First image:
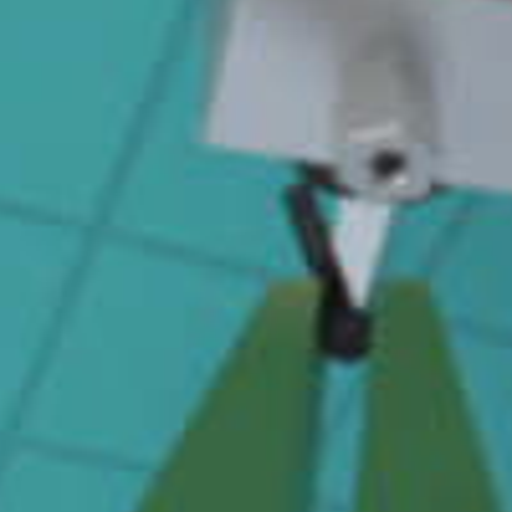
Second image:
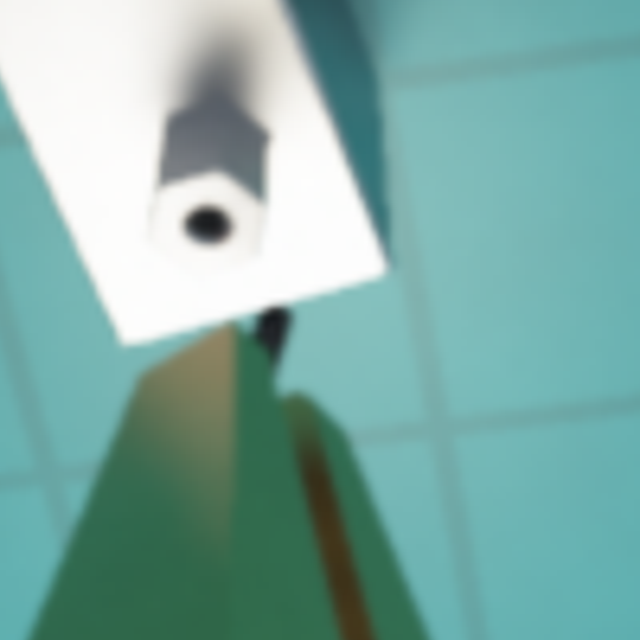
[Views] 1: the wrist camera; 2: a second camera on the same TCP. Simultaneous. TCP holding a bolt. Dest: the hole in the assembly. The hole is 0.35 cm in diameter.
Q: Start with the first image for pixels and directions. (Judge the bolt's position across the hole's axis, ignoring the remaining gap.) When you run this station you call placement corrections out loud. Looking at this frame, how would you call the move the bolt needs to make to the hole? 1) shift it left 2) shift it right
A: 2

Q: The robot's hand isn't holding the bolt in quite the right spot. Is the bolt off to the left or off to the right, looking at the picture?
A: It's off to the left.

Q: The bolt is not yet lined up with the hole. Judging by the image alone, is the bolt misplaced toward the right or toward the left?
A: Toward the left

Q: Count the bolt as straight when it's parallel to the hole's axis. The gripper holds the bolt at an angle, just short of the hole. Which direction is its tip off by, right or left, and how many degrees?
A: Left, 13 degrees

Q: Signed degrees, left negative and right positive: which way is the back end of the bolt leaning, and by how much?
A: +13°

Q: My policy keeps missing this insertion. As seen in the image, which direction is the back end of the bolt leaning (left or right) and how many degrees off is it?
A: Right, 13 degrees
